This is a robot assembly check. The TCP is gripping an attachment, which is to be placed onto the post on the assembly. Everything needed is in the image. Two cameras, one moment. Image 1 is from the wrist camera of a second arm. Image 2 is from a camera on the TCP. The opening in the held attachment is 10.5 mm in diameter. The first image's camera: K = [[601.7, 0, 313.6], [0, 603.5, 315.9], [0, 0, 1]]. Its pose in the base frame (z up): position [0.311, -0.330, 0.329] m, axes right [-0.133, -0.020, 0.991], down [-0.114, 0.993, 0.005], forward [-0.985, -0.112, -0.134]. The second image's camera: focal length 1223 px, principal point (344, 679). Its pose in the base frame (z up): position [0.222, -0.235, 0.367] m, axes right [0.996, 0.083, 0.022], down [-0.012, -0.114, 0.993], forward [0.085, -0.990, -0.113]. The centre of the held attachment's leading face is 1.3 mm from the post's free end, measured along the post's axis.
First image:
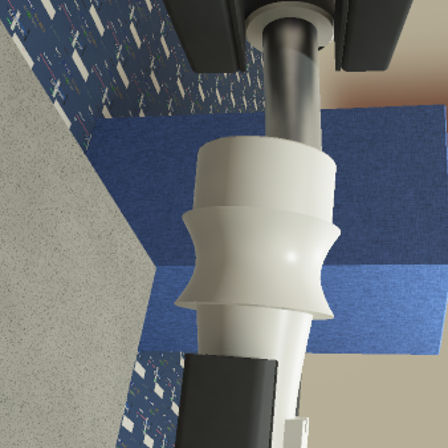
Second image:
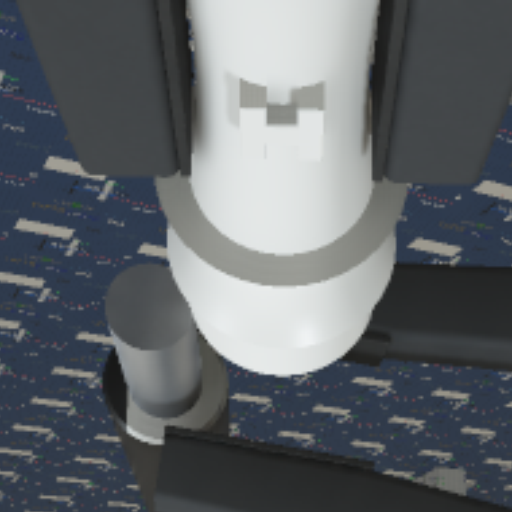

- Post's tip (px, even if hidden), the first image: (294, 183)
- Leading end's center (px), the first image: (267, 160)
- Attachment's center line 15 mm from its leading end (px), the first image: (259, 261)
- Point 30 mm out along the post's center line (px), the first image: (300, 359)
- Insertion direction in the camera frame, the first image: [-0.04, -0.99, 0.12]
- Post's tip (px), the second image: (149, 306)
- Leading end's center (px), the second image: (281, 288)
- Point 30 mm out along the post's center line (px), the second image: (123, 178)
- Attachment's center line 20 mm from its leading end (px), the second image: (282, 183)
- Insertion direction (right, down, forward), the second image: [-0.08, 0.06, 0.99]
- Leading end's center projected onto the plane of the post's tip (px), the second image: (281, 293)
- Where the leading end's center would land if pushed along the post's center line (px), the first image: (267, 152)
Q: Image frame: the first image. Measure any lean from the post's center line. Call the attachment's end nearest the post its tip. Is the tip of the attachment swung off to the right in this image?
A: Yes.
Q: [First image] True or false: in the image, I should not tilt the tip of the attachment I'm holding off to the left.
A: False
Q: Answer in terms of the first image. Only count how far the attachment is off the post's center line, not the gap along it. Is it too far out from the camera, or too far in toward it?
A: Too far in toward the camera, 13.8 mm.
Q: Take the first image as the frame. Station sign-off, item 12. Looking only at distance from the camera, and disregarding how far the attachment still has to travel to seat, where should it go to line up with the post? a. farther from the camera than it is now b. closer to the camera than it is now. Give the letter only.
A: a
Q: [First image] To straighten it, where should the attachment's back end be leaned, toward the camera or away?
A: It should be leaned toward the camera.
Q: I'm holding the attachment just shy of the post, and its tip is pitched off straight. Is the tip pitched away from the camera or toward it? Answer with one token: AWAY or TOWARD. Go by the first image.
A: TOWARD
